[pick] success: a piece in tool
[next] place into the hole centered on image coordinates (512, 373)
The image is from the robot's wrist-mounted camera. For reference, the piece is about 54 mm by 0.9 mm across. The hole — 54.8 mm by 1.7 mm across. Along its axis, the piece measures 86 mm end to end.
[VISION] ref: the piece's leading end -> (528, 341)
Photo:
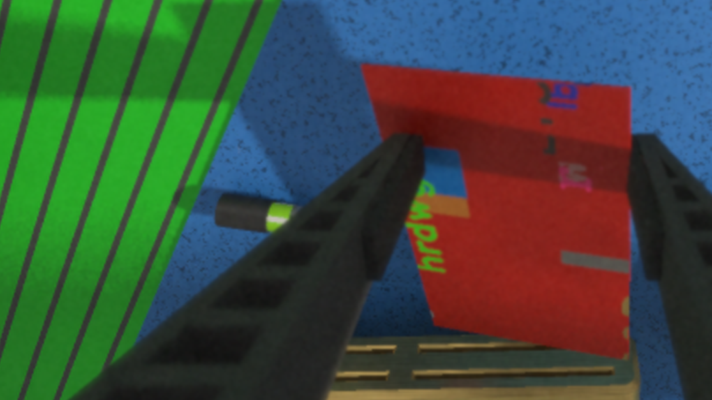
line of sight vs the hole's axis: 42°
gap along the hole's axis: 11.9 mm
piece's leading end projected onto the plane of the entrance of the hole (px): (530, 372)
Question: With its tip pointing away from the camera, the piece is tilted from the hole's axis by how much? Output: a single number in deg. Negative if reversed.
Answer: 9
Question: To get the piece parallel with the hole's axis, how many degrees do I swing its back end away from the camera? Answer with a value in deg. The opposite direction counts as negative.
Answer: 9
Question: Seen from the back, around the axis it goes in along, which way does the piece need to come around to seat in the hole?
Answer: Counterclockwise
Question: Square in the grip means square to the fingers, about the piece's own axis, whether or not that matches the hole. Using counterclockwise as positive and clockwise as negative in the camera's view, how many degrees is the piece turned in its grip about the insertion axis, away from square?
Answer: -14°
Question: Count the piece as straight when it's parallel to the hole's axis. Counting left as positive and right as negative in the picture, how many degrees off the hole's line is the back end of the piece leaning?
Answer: 3°
